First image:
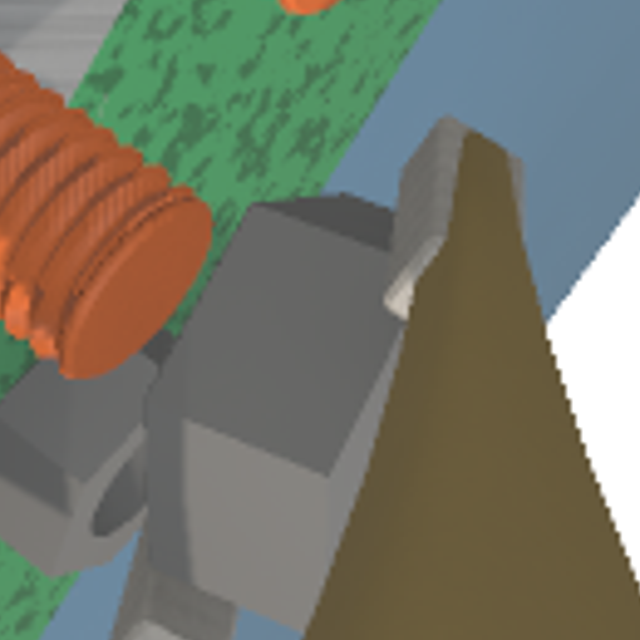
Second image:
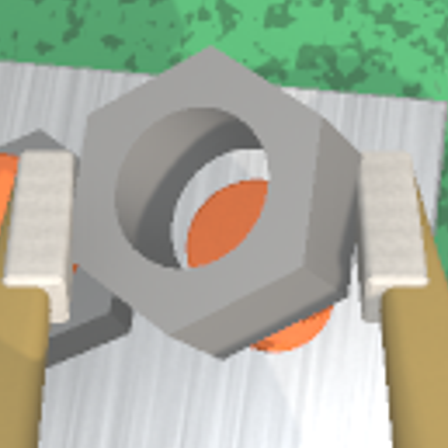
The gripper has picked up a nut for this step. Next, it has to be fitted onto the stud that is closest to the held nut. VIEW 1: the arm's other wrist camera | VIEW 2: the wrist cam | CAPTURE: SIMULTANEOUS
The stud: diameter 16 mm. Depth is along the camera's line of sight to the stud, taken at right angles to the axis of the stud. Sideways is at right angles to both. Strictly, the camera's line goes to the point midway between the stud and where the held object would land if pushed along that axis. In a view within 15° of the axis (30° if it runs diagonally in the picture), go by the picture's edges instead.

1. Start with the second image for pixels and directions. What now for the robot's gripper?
Tilt the nut's rear end 14 degrees to the right and 7 degrees toward the viewer, pivoting on its leading end. Then slide it straight on.
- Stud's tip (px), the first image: [144, 293]
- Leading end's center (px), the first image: [247, 370]
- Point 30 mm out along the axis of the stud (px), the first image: [480, 546]
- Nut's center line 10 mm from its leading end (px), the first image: [373, 420]
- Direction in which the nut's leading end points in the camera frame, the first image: [-0.90, -0.30, 0.31]
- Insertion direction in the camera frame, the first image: [-0.80, -0.54, 0.25]
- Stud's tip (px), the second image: [253, 243]
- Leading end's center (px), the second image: [242, 222]
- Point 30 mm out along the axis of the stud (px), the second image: [218, 163]
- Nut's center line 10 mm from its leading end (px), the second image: [204, 196]
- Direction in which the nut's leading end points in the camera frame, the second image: [0.40, 0.30, 0.87]
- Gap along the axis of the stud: 9.6 mm
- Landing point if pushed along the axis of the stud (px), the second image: [252, 245]
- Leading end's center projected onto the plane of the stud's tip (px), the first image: [144, 293]
